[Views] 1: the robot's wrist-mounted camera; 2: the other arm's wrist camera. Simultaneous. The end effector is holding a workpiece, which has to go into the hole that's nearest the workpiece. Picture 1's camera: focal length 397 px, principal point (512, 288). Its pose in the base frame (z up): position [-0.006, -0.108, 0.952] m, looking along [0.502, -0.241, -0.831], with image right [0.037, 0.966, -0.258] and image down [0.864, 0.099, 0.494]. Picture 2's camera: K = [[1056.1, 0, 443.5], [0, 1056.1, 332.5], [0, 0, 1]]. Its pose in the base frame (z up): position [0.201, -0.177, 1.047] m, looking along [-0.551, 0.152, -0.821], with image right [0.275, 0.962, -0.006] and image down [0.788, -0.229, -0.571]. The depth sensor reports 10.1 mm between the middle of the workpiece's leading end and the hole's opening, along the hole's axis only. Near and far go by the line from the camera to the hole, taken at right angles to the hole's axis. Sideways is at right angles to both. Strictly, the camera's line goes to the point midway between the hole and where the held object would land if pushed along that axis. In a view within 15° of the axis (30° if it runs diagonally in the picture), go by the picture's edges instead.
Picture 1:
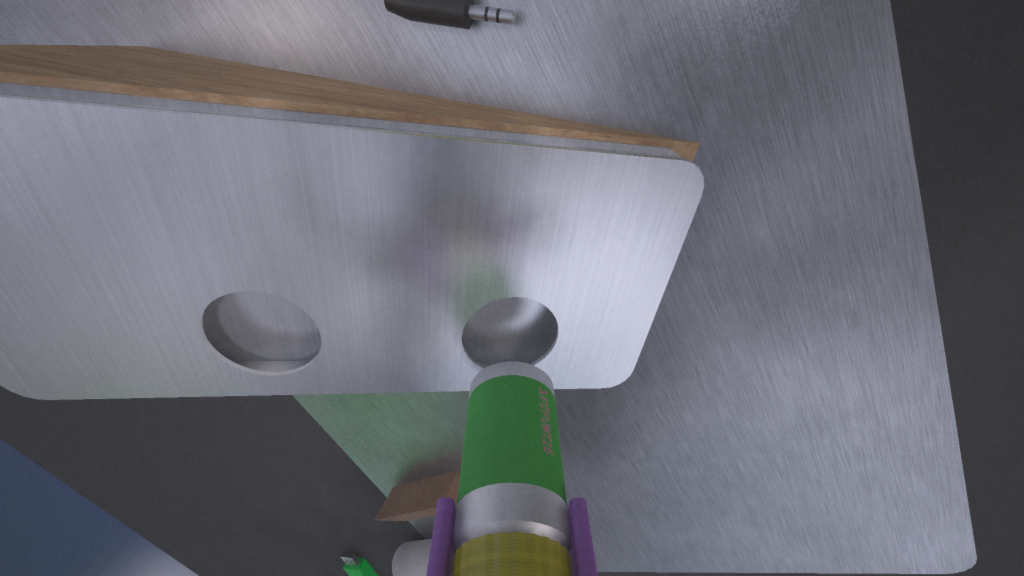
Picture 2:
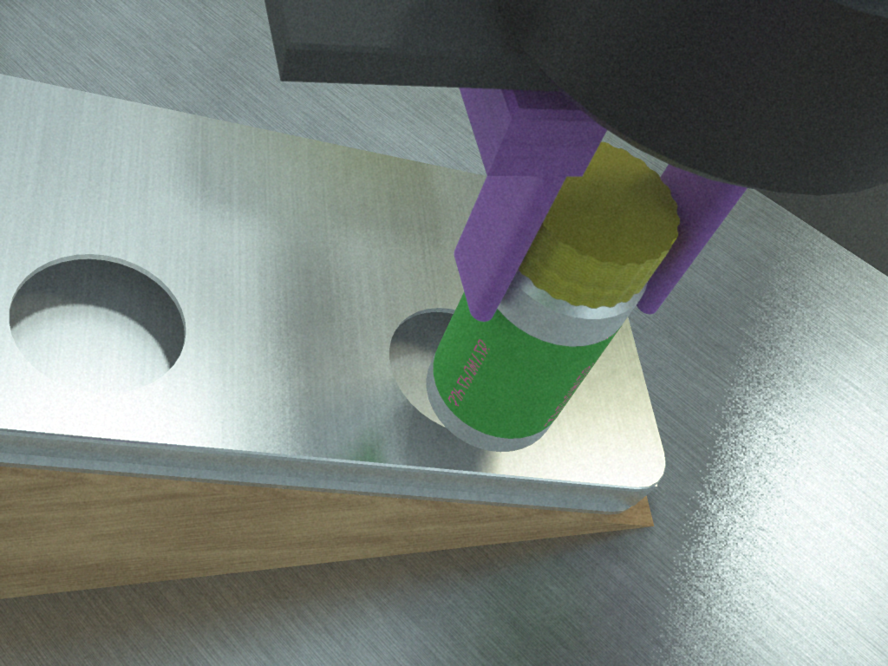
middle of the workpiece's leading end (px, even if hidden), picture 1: (511, 387)
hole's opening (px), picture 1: (510, 337)
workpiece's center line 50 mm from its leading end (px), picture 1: (511, 549)
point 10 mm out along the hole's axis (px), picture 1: (515, 357)
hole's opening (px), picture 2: (459, 368)
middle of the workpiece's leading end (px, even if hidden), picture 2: (488, 396)
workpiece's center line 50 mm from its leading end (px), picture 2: (573, 251)
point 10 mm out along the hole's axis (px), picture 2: (477, 343)
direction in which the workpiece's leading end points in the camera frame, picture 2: [-0.26, 0.55, 0.79]
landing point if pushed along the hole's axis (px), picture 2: (469, 420)
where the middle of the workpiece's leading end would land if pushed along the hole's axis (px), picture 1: (508, 366)
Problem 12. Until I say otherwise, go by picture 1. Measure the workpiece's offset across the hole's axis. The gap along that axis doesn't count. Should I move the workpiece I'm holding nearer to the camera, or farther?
I should move it nearer.
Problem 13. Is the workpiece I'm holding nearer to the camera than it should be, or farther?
It's farther than it should be.
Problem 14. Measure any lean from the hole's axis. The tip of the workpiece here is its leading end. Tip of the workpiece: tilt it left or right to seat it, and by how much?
Left by 8°
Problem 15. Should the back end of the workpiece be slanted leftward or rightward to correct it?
It should be slanted rightward.
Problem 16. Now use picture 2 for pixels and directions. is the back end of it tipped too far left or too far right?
left
